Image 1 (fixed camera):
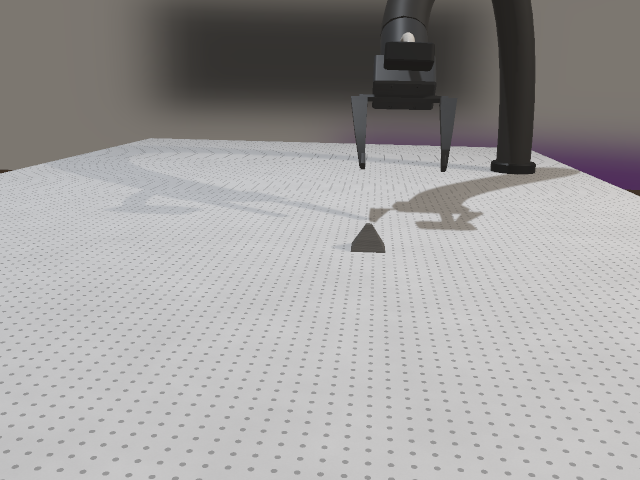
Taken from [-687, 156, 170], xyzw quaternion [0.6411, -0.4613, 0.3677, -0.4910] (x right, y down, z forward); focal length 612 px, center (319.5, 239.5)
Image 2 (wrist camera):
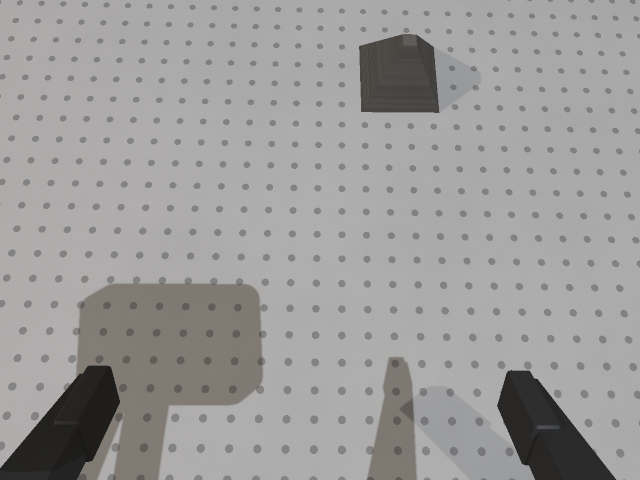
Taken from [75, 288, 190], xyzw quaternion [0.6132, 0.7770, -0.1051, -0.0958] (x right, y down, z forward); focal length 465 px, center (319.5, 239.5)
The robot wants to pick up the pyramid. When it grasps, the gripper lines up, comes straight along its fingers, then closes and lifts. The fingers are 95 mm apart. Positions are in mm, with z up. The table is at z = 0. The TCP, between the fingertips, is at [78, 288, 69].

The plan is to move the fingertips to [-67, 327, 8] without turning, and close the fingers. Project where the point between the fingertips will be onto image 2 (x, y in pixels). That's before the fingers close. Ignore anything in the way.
[468, 79]

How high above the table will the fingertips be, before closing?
8 mm

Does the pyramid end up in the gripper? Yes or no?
No

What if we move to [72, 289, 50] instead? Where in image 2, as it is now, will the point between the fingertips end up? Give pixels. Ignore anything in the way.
[318, 363]

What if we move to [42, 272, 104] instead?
[271, 183]

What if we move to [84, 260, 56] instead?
[205, 382]

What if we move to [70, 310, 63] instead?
[396, 374]

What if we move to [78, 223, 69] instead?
[60, 324]

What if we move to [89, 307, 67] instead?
[372, 449]

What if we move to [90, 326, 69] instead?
[453, 477]
